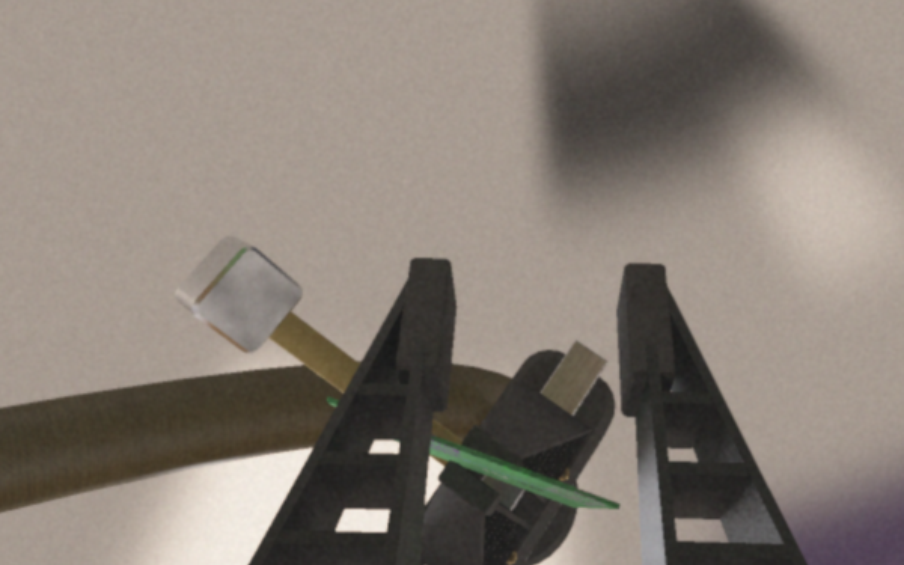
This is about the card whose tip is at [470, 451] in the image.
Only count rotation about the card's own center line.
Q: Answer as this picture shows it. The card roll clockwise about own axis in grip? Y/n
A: No
